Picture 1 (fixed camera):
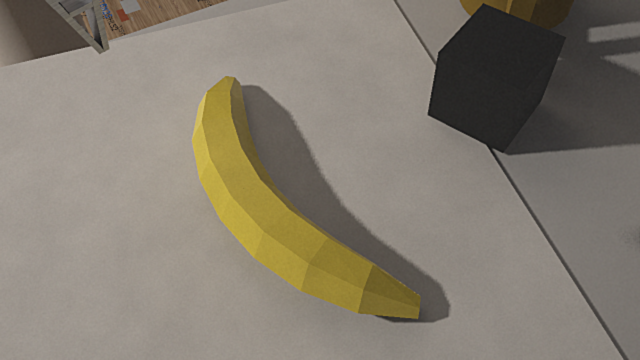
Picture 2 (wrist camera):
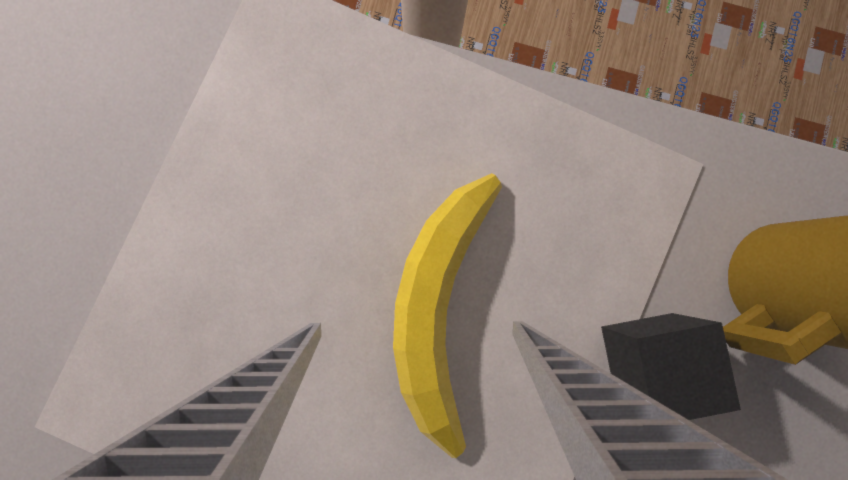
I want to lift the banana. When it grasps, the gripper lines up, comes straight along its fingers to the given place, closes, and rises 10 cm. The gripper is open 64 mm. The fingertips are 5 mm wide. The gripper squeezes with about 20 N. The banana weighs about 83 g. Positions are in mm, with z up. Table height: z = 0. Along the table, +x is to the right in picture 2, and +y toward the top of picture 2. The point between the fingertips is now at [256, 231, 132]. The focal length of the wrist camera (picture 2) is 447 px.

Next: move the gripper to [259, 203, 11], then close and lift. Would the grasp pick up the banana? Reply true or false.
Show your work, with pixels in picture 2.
Open fingertips: [369, 348] and [475, 347]
Their height above the table: 11 mm
Way in: clear.
The fingers overlap it by 17 mm from their tips.
Width at the pads: 31 mm
Once gripped, the pads press on it head-on.
Weight: about 83 g
Center of mass: [435, 308]
The pads can hold that.
Answer: true

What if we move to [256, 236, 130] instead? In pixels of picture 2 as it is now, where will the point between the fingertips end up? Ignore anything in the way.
[417, 314]

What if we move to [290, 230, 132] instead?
[520, 332]
